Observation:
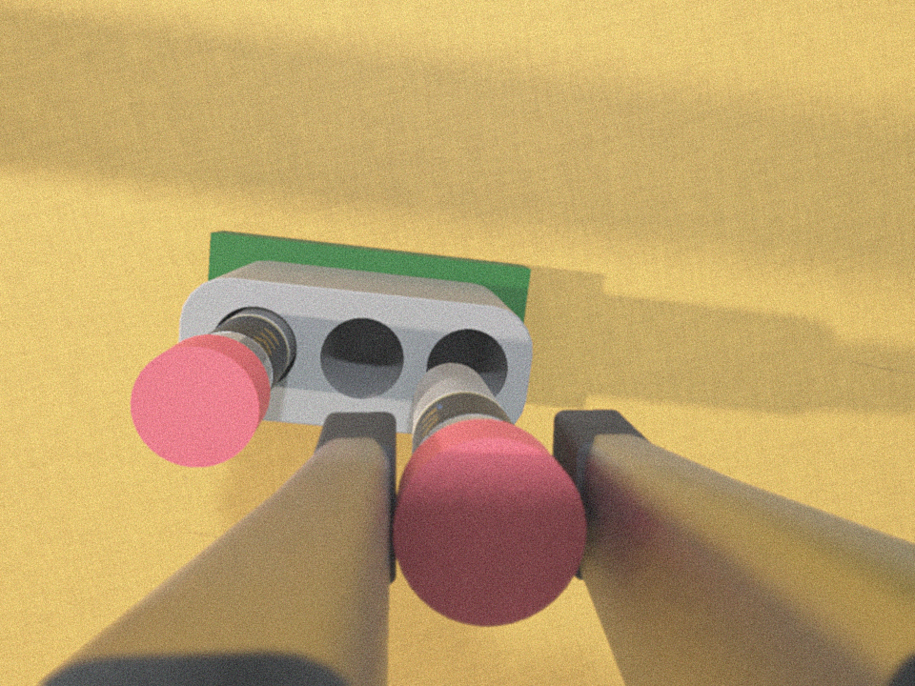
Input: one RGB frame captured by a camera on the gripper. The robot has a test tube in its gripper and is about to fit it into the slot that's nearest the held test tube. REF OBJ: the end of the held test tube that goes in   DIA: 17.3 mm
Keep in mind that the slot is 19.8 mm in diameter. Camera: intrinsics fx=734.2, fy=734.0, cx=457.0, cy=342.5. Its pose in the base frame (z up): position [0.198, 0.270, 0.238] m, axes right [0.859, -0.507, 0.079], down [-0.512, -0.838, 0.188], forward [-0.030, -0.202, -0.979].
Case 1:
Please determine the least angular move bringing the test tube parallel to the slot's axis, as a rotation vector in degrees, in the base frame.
[6, -2, 0]

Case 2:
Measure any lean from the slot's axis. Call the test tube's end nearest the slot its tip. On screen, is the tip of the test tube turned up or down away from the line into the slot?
down

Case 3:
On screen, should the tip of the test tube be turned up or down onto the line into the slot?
up

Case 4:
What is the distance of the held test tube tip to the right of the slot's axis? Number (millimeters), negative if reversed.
-4.4

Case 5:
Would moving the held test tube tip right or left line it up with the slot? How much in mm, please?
4.4 mm right

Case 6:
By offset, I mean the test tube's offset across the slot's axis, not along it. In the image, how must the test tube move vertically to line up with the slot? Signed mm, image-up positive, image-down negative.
+5.5 mm

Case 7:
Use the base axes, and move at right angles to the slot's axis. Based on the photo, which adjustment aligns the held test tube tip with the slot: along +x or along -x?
+x

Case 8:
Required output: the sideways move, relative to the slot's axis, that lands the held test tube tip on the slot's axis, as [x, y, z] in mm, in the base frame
[6.6, 2.5, 0.0]

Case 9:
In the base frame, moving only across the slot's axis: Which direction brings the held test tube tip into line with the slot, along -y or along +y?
+y

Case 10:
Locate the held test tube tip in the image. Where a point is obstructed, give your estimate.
(451, 399)

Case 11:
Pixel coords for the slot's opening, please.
(467, 369)

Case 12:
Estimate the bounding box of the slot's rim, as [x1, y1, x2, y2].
[426, 328, 507, 408]

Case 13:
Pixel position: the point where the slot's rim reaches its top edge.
(467, 328)

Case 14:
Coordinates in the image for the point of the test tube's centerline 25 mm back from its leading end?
(456, 419)

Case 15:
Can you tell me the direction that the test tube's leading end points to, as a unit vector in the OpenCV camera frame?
[-0.05, -0.08, 1.00]

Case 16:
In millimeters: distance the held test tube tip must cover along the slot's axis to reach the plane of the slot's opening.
Unclear from nearly end-on: roughly 1 to 19 mm. A side view would help.

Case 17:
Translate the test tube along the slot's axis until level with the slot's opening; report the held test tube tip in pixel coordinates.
(448, 391)

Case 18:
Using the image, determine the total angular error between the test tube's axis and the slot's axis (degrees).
6.5
